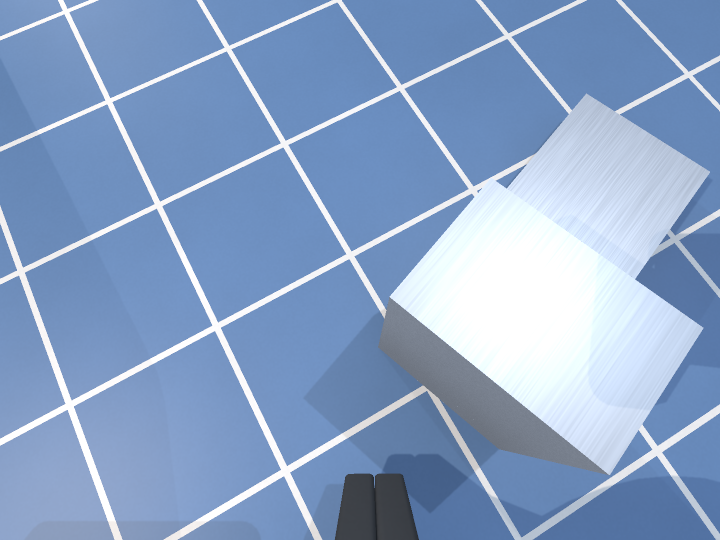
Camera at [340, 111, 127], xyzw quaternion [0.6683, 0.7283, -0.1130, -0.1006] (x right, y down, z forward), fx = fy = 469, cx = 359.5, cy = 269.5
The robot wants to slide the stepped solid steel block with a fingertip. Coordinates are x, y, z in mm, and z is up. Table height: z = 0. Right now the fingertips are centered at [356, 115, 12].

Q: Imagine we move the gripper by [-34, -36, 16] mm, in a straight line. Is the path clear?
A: Yes
